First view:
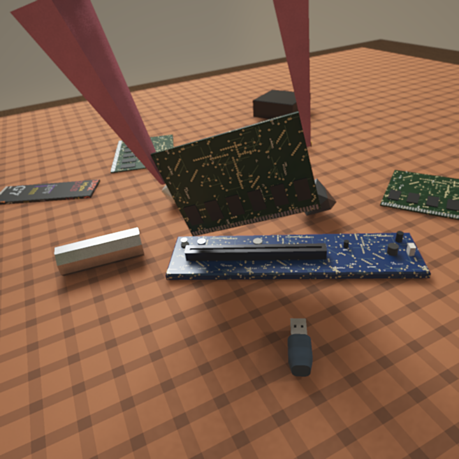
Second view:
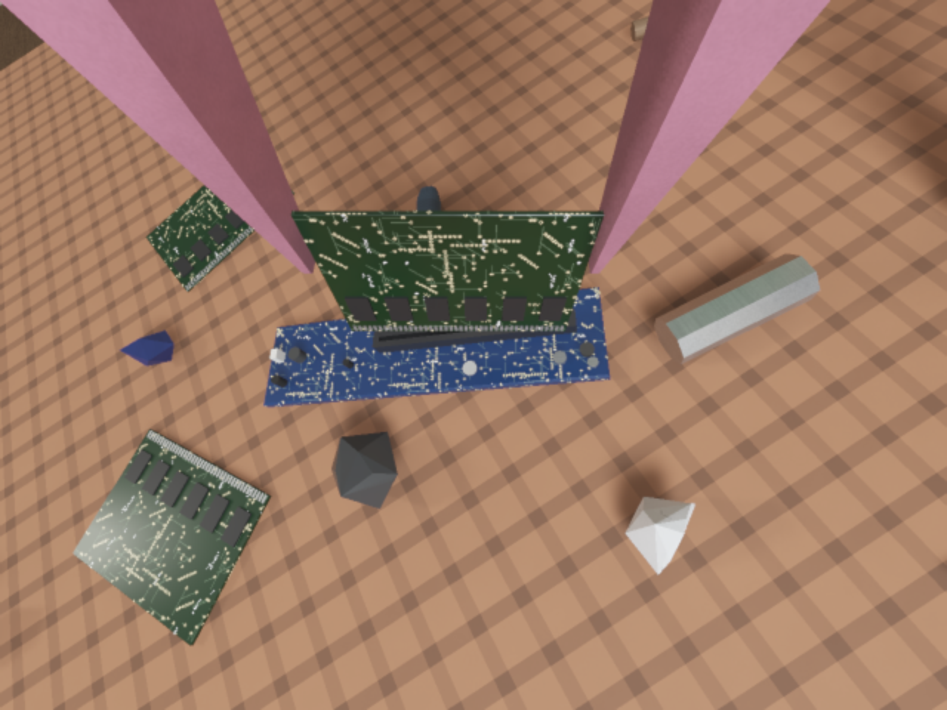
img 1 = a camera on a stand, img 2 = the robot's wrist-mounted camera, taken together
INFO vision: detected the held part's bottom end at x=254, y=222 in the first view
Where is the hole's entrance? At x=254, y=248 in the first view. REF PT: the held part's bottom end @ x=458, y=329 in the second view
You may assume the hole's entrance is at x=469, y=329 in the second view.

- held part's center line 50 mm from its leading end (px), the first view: x=229, y=156
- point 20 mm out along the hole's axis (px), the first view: x=253, y=222
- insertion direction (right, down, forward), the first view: [0.08, 0.82, 0.57]
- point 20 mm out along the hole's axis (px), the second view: x=456, y=308
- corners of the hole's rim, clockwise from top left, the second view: x=381, y=336, x=565, y=315, x=565, y=320, x=381, y=341
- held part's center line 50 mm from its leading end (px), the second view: x=450, y=247
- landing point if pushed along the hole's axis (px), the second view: x=468, y=343
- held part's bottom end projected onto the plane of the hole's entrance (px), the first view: x=255, y=241

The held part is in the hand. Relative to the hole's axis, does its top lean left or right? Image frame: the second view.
right

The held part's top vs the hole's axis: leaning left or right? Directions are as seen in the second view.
right

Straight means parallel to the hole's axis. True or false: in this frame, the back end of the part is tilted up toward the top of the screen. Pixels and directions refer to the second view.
True

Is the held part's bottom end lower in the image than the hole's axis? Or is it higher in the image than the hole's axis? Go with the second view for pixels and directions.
lower

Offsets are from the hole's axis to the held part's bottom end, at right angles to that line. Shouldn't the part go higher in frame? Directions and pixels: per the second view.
Yes

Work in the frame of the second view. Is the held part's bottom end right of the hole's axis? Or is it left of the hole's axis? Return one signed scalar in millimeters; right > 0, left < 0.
-0.2
